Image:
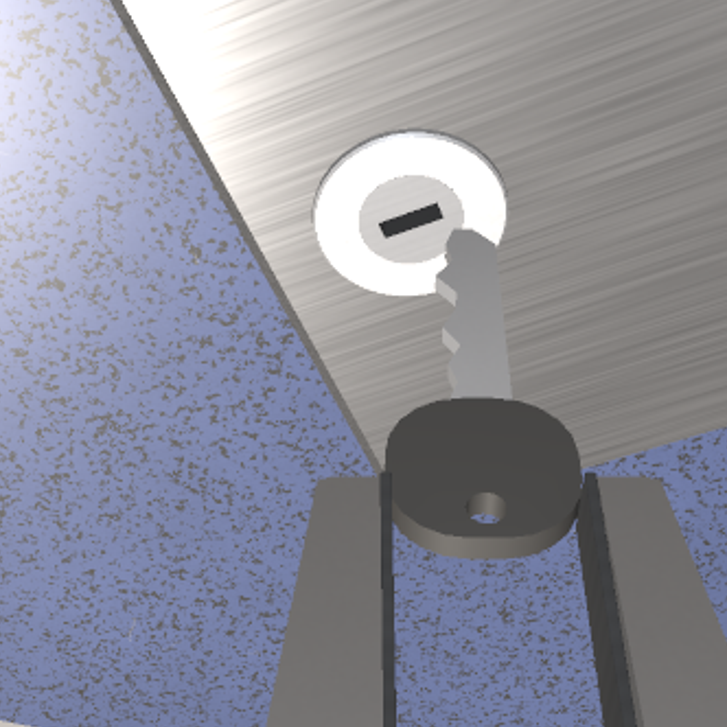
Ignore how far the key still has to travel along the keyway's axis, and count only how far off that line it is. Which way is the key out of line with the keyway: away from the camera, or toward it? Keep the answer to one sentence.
It is out of line toward the camera.
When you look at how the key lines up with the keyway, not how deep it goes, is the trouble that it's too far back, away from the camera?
No
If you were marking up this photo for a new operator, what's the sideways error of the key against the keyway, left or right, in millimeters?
Right, 6 mm
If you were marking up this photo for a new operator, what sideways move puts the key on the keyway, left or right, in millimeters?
Left, 6 mm
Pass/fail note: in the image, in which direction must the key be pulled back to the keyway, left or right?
Left
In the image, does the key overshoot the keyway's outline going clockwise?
Yes.
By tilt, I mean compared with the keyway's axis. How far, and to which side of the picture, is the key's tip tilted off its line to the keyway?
2° to the right
